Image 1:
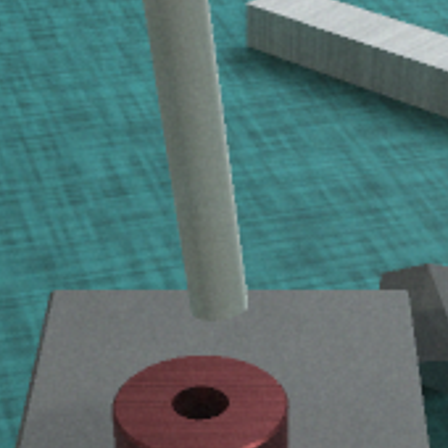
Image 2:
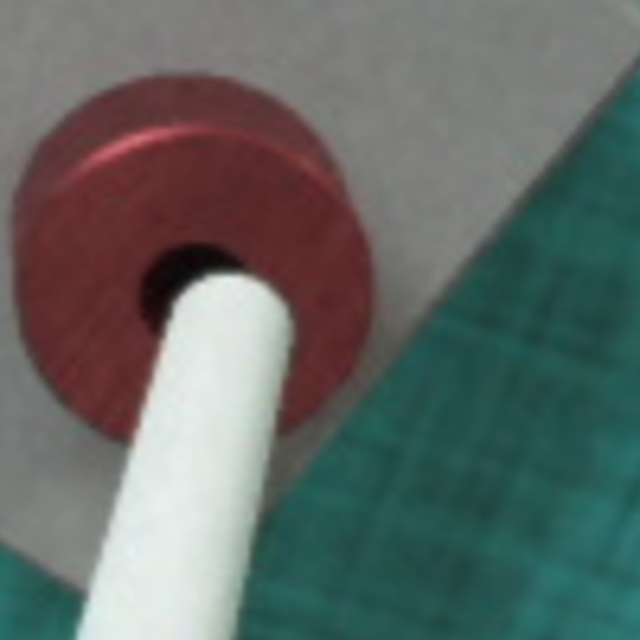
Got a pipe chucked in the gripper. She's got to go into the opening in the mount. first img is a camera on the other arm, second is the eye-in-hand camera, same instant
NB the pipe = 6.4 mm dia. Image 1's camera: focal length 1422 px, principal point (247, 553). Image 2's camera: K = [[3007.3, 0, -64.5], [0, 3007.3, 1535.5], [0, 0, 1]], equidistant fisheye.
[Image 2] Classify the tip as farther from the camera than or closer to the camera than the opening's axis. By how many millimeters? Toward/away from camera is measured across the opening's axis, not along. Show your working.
Image 2: tip at (230, 330), opening at (196, 296)
Image 1: tip at (219, 308), opening at (200, 402)
Let g be the gap along the axis, d the offset away from image 2's camera, and s the offset to the right in image 2
s ≈ 1.4 mm
In image 2 it looks 2.2 mm out along the axis: 0.35 g + 0.94 d - 0.01 s = 2.2
In image 1 it looks 10.3 mm out along the axis: 0.82 g - 0.41 d - 0.41 s = 10.3
Solving: g = 12.2 mm, d = -2.2 mm
Final answer: closer, 2.2 mm
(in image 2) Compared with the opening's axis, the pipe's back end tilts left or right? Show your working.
Tip at (230, 330)
30 mm back along its center line: (172, 568)
If it were straight, that would be at (287, 562)
The difference has a component of 113.6 px left
At about 22.45 px/mm, that's 113.6 / 22.45 = 5.1 mm
Its back end leans asin(5.1 / 30) = 10° that way, so its tip points right
Final answer: left
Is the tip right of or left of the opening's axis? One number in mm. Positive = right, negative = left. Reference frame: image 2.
1.4
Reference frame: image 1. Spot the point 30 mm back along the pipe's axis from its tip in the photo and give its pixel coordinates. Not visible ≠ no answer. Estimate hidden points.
(179, 30)
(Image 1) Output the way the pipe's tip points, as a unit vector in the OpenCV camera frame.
[0.12, 0.82, 0.55]
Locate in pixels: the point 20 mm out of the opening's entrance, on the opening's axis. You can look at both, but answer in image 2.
(225, 426)
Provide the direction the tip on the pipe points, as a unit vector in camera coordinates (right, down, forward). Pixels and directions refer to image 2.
[0.17, -0.69, 0.70]
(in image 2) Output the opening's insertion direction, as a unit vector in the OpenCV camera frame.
[0.00, -0.69, 0.73]
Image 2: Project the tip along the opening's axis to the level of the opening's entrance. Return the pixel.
(212, 256)
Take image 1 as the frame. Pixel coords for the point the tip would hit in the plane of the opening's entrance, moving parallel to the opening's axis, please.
(222, 399)
